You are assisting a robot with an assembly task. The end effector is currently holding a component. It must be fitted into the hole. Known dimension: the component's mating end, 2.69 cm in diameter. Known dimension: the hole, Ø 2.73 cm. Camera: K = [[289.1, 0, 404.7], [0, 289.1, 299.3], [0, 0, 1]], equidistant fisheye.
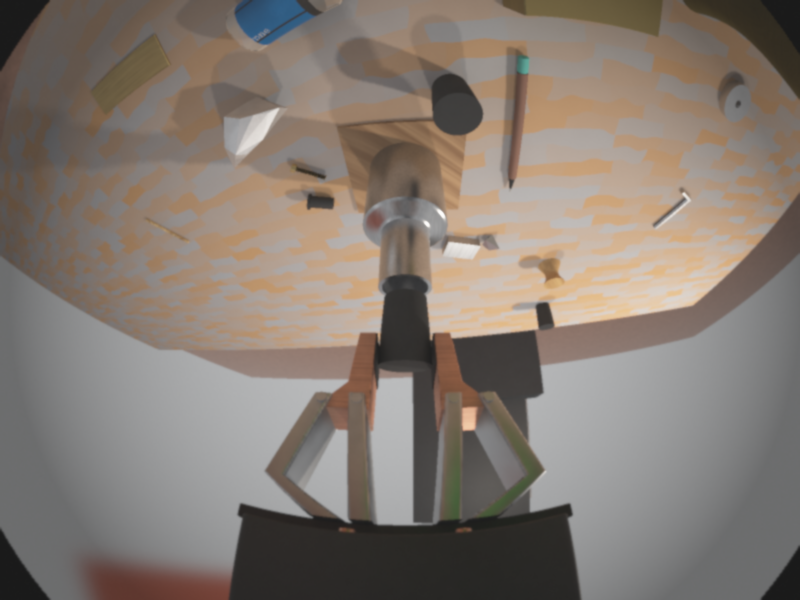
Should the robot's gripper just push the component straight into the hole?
Yes. It's lined up and straight, so push it straight in.

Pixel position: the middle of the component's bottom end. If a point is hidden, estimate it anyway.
[405, 298]

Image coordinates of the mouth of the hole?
[405, 288]

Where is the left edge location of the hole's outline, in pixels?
[381, 288]

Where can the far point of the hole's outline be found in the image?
[405, 298]

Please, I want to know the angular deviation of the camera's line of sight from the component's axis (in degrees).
63.3°

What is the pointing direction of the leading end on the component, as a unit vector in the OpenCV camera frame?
[0.00, -0.90, 0.45]

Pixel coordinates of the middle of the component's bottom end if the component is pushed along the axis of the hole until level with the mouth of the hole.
[405, 288]

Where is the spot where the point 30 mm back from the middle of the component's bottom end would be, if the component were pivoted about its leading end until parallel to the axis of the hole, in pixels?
[405, 349]

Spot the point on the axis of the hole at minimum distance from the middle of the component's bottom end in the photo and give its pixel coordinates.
[405, 299]
